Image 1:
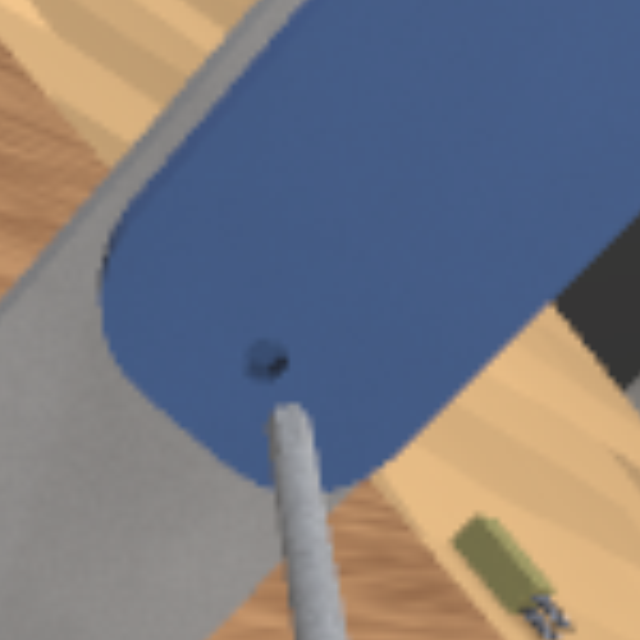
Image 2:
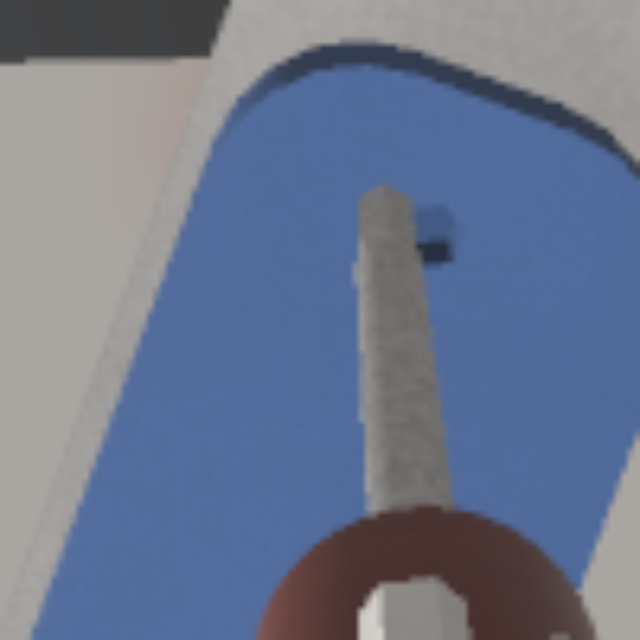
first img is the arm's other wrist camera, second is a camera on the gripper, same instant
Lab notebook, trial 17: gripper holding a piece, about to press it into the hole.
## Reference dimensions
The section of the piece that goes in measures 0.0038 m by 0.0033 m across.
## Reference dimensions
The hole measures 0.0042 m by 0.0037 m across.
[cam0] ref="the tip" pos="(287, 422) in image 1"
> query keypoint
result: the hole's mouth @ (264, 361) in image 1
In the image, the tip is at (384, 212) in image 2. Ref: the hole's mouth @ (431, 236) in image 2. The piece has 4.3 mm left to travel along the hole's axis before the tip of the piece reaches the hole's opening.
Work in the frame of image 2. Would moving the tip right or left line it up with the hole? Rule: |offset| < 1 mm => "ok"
right
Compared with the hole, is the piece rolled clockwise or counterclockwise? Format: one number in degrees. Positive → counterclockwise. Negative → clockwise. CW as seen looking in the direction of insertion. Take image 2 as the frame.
20
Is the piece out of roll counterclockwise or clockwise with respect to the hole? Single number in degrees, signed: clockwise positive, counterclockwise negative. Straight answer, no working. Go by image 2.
-20
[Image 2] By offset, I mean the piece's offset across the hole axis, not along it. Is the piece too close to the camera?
Yes.
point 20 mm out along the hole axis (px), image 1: (277, 452)
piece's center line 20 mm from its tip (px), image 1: (302, 519)
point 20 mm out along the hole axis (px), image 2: (449, 358)
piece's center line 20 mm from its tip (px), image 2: (395, 335)
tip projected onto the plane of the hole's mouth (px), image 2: (382, 190)
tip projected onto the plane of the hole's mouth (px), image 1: (284, 403)
